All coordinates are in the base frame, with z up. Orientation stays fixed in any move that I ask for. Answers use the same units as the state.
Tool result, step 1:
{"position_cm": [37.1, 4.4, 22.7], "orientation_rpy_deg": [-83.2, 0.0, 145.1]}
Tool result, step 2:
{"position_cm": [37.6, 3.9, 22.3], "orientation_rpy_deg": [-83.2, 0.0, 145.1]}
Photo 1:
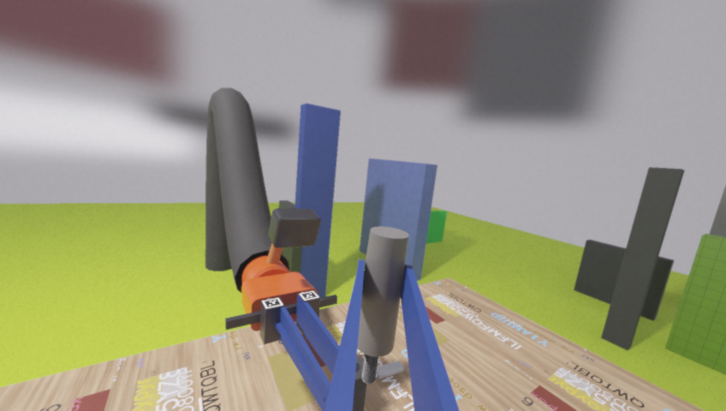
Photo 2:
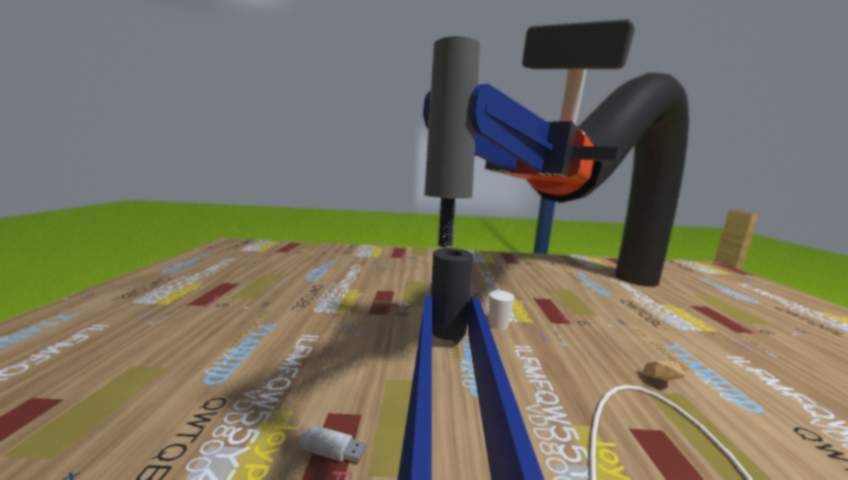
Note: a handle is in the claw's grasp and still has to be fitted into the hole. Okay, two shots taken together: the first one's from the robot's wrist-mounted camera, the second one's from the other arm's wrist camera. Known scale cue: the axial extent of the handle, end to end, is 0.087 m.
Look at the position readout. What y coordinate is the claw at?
3.9 cm
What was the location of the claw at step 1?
[37.1, 4.4, 22.7]
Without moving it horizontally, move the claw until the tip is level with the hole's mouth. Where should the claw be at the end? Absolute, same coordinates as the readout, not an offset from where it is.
[37.6, 3.9, 22.3]
